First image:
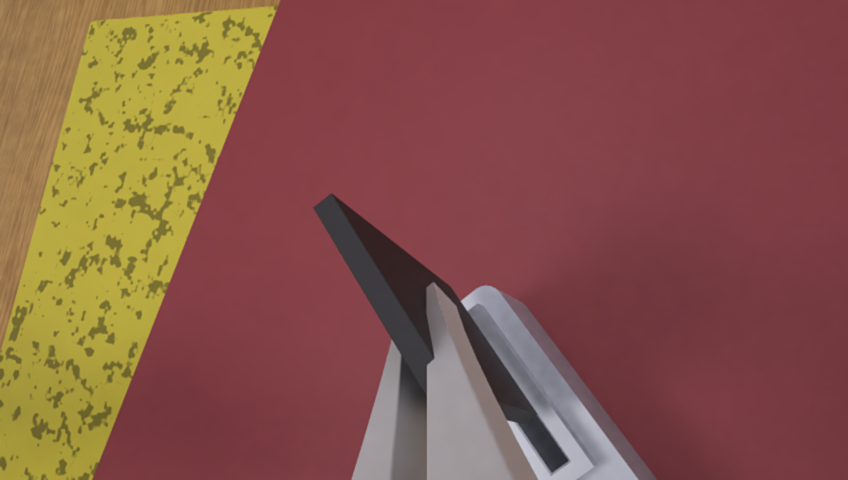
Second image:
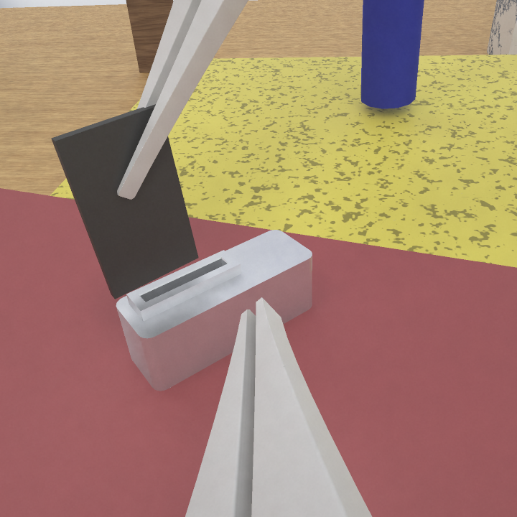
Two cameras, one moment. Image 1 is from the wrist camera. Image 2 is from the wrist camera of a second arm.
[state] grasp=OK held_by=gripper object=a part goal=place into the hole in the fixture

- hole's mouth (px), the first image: [510, 396]
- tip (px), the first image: [485, 351]
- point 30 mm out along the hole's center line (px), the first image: [484, 396]
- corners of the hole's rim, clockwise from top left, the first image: [458, 337], [473, 325], [568, 461], [551, 473]
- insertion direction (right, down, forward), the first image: [0.38, 0.22, 0.90]
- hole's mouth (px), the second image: [185, 278]
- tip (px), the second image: [156, 276]
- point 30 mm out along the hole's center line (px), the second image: [177, 233]
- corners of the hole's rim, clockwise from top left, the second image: [139, 294], [221, 257], [227, 263], [145, 301]
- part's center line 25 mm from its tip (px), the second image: [144, 237]
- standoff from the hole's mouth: 7.5 mm
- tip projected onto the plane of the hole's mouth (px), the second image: [158, 286]
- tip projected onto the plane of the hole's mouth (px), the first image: [491, 353]
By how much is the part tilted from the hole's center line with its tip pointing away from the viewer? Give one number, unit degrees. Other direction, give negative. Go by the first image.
2
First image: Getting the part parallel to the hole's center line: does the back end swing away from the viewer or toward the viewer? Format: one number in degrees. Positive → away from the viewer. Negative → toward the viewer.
2
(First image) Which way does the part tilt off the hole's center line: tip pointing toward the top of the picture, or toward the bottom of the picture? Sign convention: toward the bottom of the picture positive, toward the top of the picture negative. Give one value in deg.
5
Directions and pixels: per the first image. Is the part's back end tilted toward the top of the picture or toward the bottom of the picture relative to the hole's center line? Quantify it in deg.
up, 5°
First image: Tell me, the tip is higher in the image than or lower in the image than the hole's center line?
higher
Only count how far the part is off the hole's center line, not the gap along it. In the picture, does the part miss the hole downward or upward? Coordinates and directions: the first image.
It misses upward in the picture.
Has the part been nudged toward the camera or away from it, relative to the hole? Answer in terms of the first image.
Away from it
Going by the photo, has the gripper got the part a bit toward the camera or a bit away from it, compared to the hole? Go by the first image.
A bit away from the camera, 7.3 mm.
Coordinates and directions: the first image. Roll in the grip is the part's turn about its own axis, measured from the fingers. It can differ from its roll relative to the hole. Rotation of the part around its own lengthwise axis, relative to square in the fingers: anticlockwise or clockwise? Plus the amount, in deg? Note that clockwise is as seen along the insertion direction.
0°
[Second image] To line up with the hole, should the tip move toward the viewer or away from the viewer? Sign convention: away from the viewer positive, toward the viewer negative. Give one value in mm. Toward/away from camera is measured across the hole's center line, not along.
2.6
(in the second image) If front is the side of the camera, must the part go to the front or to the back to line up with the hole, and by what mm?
To the back, 2.6 mm.
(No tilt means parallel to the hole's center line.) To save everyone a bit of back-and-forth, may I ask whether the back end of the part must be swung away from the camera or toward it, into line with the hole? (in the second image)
Toward
